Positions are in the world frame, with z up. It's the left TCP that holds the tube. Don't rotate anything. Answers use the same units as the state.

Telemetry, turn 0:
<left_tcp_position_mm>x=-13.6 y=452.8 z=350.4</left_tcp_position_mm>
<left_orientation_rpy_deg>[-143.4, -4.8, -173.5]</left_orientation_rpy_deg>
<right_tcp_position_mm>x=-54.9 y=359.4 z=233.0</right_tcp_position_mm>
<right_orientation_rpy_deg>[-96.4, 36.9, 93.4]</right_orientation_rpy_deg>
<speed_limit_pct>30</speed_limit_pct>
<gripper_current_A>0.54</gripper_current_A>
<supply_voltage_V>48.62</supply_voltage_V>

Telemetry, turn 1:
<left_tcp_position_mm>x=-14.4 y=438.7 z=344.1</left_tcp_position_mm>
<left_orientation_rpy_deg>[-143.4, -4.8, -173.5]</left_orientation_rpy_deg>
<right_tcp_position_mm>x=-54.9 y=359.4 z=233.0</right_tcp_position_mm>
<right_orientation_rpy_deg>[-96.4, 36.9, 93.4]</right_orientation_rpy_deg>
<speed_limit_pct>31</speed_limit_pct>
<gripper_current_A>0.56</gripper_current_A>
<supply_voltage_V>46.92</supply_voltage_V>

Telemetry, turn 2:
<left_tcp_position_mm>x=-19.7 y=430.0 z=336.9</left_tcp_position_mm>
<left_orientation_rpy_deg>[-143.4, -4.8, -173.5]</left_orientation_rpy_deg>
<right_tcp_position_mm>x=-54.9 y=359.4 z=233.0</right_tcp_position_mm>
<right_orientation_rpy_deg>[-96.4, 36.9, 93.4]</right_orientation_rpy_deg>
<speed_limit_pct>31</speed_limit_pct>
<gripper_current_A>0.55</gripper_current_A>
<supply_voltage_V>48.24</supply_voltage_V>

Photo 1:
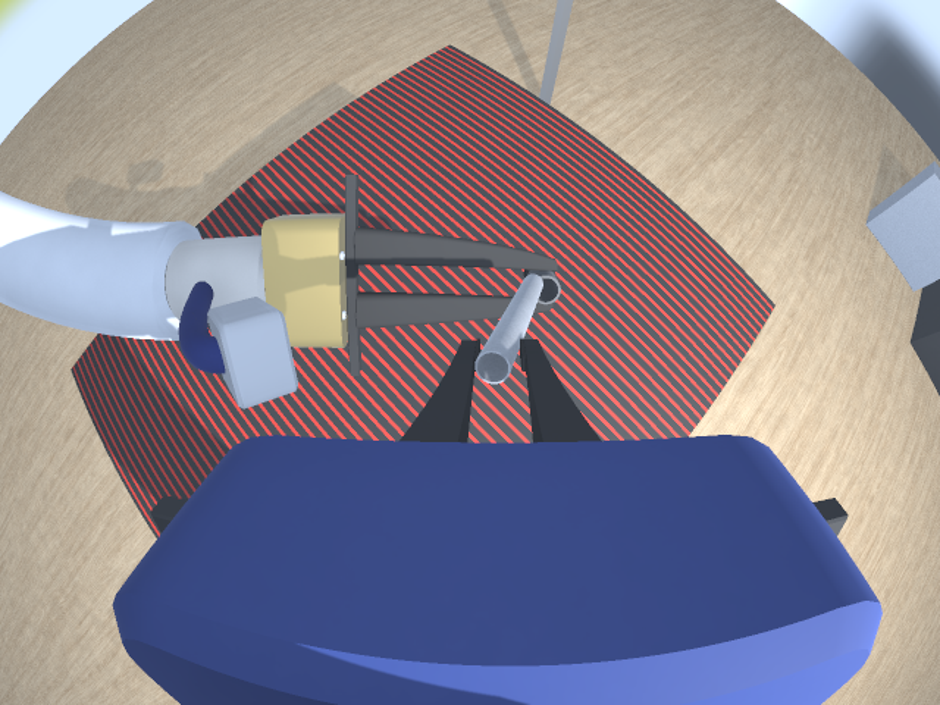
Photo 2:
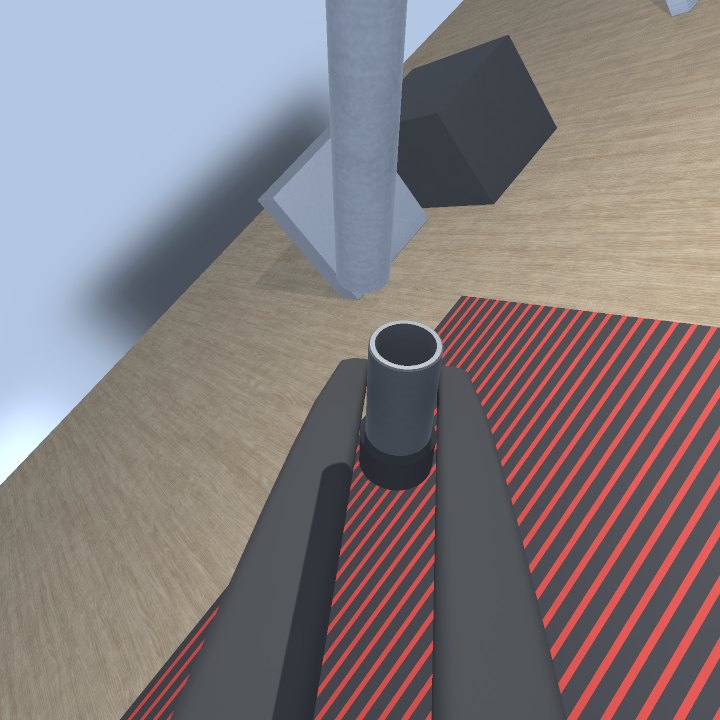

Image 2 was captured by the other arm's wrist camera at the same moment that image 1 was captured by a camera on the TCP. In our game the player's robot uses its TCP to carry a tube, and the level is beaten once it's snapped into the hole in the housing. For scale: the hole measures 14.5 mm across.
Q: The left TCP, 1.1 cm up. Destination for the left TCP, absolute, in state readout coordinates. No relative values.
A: x=-19.7 y=430.0 z=347.9
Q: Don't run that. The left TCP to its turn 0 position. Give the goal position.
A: x=-13.6 y=452.8 z=350.4
